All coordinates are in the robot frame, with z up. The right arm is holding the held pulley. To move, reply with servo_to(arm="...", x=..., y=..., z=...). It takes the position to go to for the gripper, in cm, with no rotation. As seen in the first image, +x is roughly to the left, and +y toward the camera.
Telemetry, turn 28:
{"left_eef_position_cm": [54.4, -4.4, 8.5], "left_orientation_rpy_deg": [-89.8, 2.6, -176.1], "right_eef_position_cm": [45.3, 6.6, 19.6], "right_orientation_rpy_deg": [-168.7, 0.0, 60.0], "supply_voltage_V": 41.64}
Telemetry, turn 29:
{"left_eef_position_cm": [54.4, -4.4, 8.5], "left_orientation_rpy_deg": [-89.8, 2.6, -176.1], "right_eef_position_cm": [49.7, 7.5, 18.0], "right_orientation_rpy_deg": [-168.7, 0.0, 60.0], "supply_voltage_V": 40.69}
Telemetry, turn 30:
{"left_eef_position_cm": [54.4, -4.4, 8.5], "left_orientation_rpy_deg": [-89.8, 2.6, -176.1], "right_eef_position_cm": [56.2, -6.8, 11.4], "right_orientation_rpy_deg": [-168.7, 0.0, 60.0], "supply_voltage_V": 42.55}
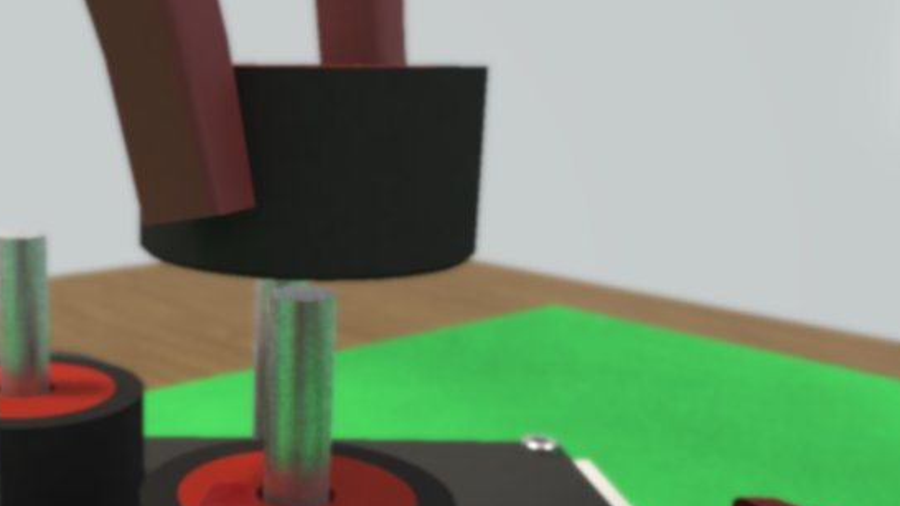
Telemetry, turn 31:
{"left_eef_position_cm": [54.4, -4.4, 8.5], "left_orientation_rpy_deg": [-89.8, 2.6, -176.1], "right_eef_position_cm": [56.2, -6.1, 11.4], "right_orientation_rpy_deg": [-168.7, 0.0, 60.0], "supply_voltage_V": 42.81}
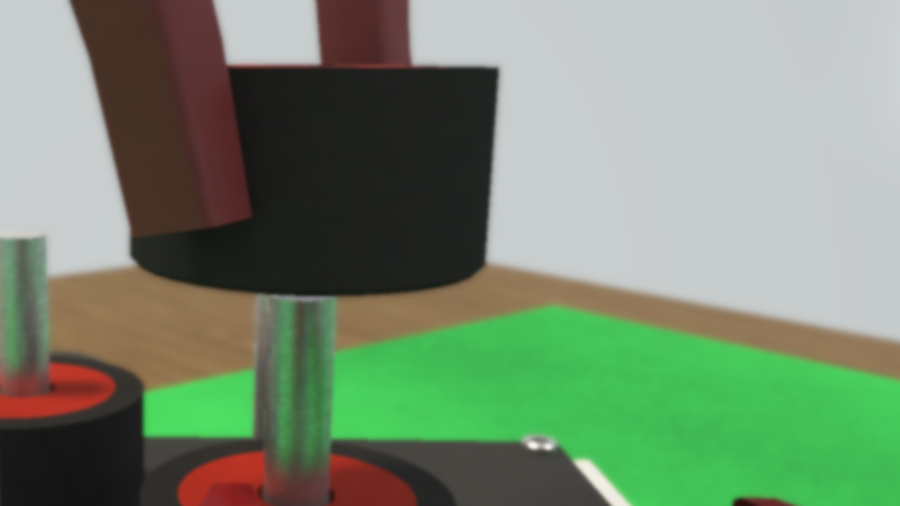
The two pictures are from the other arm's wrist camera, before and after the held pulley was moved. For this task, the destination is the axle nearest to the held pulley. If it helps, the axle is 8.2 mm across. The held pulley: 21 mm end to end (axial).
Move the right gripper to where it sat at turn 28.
servo_to(arm="right", x=45.3, y=6.6, z=19.6)
